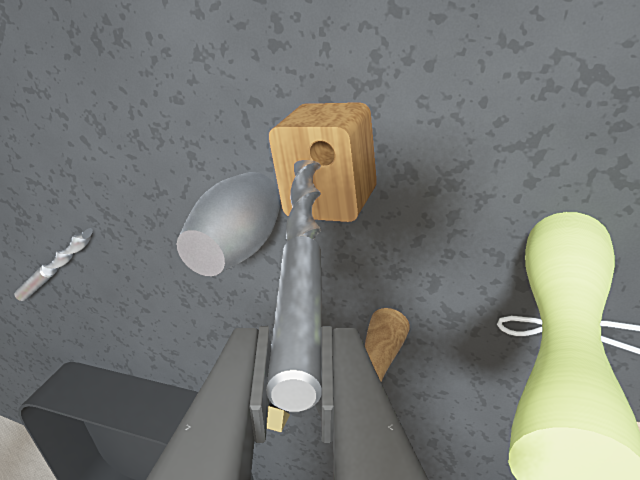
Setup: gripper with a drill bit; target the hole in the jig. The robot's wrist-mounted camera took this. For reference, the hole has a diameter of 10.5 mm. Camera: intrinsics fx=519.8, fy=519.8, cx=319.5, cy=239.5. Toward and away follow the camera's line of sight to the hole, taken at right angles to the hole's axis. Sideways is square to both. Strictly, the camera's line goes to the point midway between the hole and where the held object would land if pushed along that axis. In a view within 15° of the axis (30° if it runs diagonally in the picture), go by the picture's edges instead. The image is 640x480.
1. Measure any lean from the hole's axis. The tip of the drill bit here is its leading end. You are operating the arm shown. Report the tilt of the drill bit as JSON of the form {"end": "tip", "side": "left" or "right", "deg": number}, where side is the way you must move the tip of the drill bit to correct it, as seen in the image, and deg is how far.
{"end": "tip", "side": "right", "deg": 13}

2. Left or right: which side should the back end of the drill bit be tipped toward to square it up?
Left

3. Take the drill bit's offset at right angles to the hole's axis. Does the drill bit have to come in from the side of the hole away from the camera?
No

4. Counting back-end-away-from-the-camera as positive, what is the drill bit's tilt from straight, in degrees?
-17 degrees

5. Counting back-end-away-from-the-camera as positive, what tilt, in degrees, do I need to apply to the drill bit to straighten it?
17 degrees
